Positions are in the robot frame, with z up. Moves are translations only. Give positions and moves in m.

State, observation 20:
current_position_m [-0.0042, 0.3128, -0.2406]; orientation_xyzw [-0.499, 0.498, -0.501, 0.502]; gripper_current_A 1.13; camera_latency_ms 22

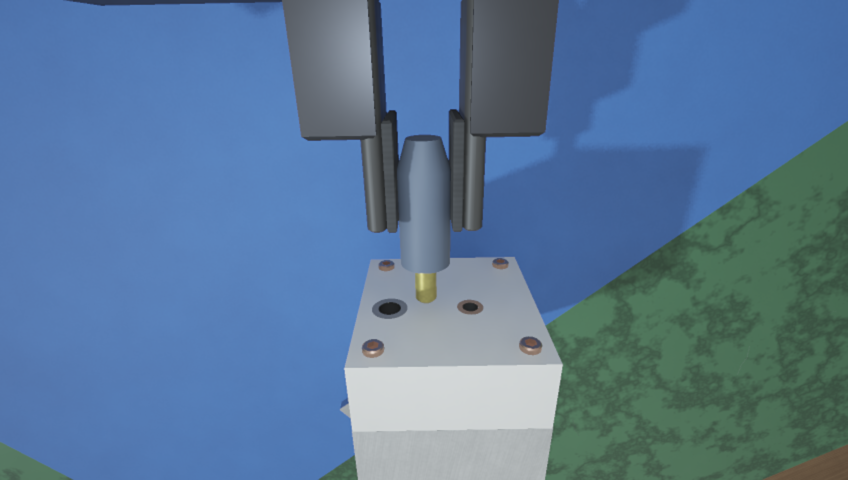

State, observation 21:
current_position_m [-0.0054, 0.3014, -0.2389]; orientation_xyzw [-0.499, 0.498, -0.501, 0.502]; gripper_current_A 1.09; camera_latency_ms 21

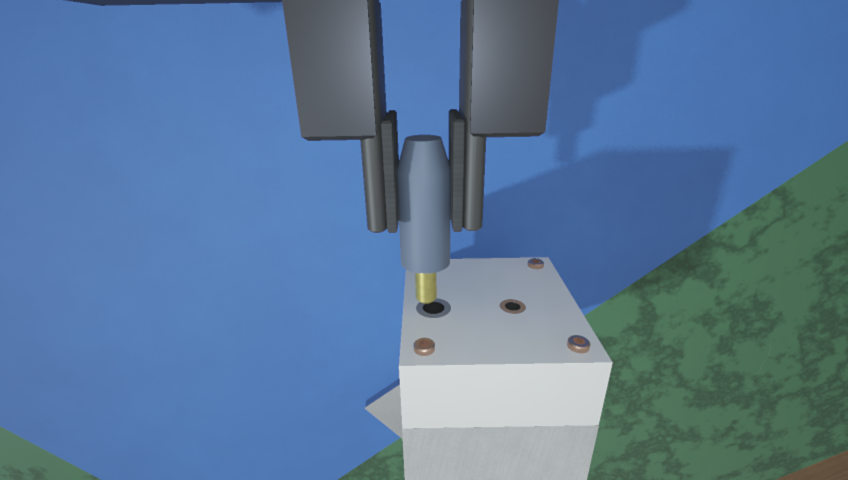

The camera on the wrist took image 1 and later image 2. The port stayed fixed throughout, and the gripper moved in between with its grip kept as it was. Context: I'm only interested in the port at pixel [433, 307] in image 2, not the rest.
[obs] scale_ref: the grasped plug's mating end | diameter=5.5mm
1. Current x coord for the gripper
-0.0054 m

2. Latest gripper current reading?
1.09 A
